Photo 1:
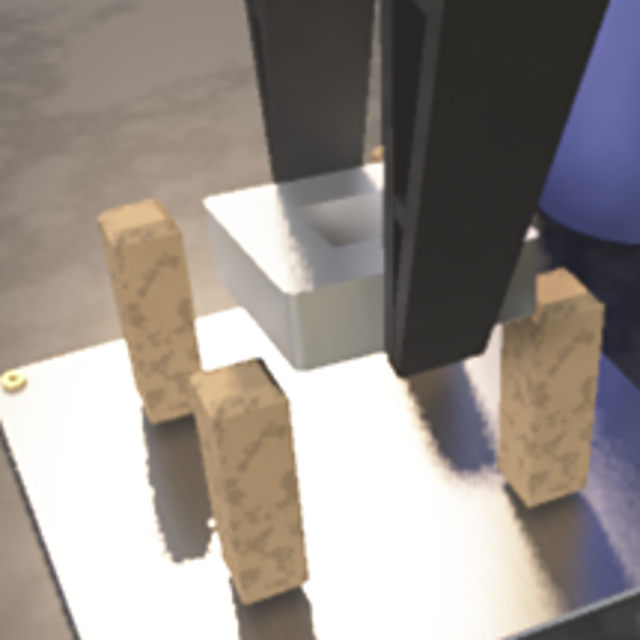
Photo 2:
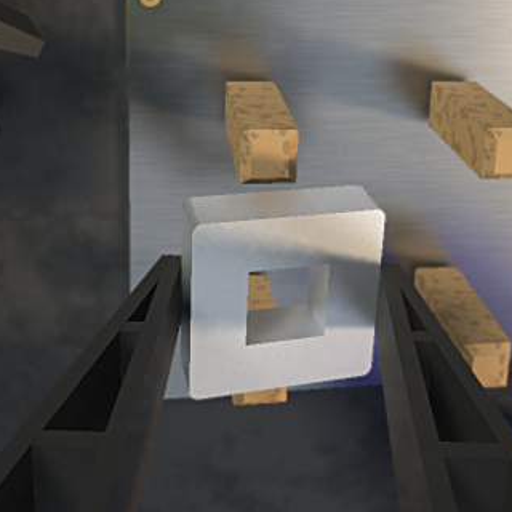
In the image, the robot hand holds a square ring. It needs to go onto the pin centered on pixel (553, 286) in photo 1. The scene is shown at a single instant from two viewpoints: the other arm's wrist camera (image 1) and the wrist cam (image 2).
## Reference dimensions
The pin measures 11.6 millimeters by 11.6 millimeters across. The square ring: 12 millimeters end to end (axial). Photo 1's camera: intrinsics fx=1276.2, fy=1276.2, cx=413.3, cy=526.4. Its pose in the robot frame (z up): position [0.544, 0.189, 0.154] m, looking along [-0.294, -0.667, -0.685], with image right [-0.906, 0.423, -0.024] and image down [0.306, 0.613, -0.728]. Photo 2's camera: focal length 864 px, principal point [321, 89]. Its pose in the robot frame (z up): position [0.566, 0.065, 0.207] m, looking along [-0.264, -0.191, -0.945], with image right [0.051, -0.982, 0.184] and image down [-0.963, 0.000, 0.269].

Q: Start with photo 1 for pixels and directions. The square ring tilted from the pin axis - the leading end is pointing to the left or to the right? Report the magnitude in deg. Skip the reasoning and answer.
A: Right, 1°
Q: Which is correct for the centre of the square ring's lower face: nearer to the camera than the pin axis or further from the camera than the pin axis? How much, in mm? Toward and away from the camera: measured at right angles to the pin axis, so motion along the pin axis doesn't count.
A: Nearer, 13.9 mm
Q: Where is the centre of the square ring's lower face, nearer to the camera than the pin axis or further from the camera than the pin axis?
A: Nearer
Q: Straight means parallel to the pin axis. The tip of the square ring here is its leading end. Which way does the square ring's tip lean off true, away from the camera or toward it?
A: Toward
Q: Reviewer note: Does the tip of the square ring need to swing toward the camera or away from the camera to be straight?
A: The tip needs to swing 7° away from the camera.
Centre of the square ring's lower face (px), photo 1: [369, 293]
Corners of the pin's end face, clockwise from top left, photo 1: [520, 280], [562, 268], [587, 292], [543, 304]
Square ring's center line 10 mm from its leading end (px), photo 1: [365, 228]
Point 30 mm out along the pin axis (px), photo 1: [564, 102]
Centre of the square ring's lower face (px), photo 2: [271, 273]
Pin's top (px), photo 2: [261, 385]
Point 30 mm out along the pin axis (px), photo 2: [281, 482]
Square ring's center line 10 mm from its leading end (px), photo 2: [285, 300]
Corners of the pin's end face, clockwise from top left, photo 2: [244, 371], [279, 369], [278, 399], [243, 402]
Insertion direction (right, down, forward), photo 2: [-0.18, -0.27, 0.95]
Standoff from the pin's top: 7.8 mm
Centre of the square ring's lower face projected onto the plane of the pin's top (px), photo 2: [267, 256]
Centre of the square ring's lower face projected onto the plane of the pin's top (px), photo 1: [372, 338]
